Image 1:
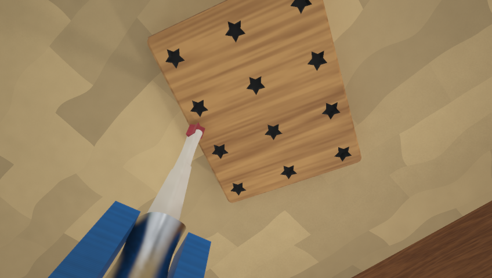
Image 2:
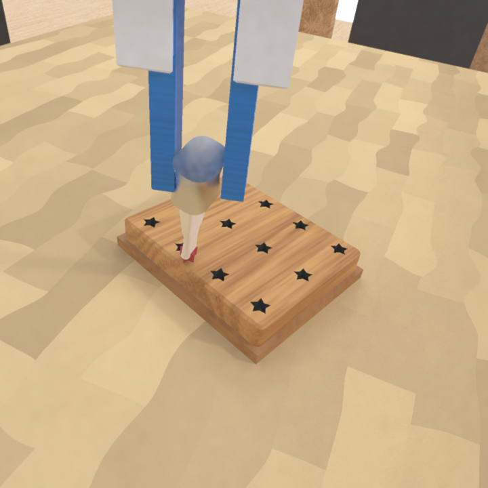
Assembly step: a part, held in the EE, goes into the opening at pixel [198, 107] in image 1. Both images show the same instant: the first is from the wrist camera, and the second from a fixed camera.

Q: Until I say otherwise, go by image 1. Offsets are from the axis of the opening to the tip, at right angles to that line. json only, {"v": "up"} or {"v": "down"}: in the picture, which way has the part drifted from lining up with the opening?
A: {"v": "down"}
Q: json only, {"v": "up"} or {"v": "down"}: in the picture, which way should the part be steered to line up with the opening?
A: {"v": "up"}
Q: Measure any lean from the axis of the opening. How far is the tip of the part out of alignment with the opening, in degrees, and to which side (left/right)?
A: 5 degrees, right
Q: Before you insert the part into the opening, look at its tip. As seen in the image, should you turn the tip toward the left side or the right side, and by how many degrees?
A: The left side, 5 degrees
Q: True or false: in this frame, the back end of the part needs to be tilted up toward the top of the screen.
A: True
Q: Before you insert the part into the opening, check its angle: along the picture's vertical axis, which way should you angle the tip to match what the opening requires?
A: Down
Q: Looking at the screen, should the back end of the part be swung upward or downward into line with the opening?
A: upward
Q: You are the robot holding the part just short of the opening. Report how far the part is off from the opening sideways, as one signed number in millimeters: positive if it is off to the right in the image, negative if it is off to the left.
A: -1 mm
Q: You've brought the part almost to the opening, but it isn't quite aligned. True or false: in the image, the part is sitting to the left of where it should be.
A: True
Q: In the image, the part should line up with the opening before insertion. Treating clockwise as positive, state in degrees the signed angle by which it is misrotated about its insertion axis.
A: -15°
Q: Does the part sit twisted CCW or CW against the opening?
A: It sits twisted 15° CCW.
